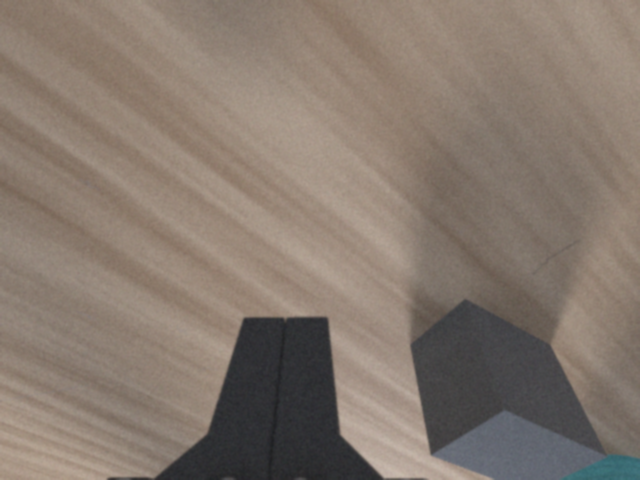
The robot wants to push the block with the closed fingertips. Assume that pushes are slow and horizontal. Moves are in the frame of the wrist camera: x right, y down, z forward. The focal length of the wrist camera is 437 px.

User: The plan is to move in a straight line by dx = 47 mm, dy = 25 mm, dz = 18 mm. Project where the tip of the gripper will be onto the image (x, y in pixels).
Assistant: [475, 418]

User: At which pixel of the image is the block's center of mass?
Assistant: [497, 394]

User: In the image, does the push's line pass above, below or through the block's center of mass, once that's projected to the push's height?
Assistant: Through it

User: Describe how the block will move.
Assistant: It slides along with almost no turn.

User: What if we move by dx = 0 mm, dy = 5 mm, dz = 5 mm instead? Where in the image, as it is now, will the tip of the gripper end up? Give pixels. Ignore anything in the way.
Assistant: [289, 356]
